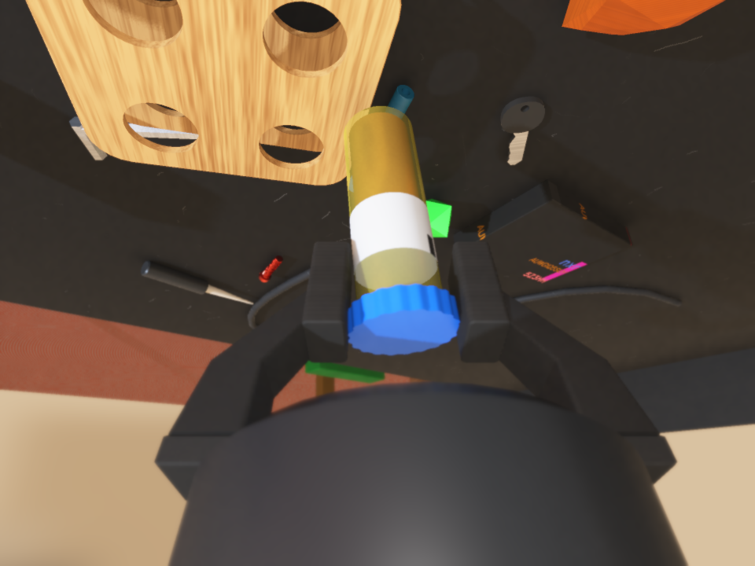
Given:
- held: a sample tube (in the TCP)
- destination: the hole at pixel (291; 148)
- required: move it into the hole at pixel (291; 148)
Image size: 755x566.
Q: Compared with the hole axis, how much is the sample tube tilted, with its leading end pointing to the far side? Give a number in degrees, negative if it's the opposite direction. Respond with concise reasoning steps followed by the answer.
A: If it were straight, the sample tube would be seen about 47° from end-on
It's seen about 42° from end-on
Its rear end leans 47 - 42 = 5° to the near side, so its leading end points to the far side
Answer: +5
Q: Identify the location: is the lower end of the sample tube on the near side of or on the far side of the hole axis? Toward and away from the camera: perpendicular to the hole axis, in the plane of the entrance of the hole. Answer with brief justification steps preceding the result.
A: Leading end at [377, 133], hole at [291, 148]
Gap along the axis ≈ 9.0 mm
Pushed straight in, it lands at [376, 114]
Its miss has a component of 36.8 px to the near side
Scale that way ≈ 1.84 px/mm
Offset = 36.8 / 1.84 = 20.0 mm
Answer: Near side
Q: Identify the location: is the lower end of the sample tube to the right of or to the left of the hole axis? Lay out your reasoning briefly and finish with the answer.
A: Leading end at [377, 133], hole at [291, 148]
Gap along the axis ≈ 9.0 mm
Pushed straight in, it lands at [376, 114]
Its miss has a component of 85.0 px right
Scale that way ≈ 2.55 px/mm
Offset = 85.0 / 2.55 = 33.3 mm
Answer: Right
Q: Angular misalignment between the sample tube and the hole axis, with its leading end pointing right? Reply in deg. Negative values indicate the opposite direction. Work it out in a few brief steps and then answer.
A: Leading end at [377, 133]
50 mm back along its center line: [392, 244]
If it were straight, that would be at [384, 252]
The difference has a component of 6.7 px right
At about 3.12 px/mm, that's 6.7 / 3.12 = 2.1 mm
Its rear end leans asin(2.1 / 50) = 2° that way, so its leading end points left
Answer: -2
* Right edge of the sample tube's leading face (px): [408, 133]
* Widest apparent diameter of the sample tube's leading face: 62 px
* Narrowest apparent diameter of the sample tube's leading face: 48 px
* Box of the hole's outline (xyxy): [259, 125, 323, 169]
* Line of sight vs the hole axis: 49°
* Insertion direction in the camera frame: [-0.04, -0.91, 0.42]
